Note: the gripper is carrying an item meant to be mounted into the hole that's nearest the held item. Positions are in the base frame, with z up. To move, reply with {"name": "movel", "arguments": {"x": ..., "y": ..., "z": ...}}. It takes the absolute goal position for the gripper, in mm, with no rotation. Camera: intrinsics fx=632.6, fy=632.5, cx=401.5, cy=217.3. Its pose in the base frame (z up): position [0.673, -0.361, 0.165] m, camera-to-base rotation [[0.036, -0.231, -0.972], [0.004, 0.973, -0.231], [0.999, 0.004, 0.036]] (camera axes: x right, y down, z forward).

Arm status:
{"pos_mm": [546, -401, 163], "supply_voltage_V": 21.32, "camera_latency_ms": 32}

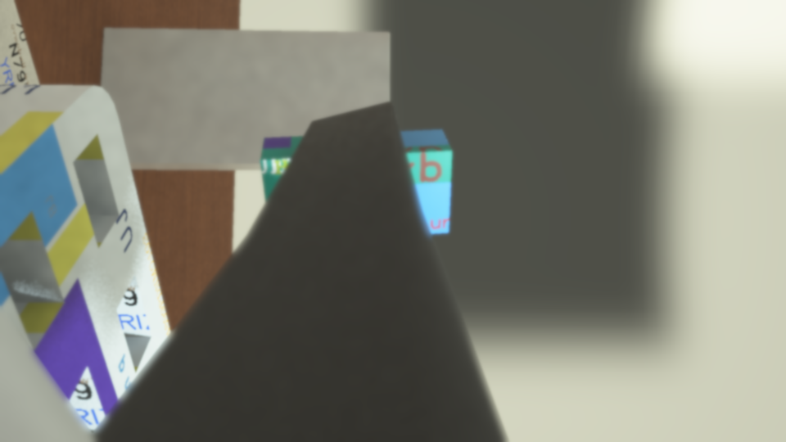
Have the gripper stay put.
{"name": "movel", "arguments": {"x": 546, "y": -401, "z": 163}}
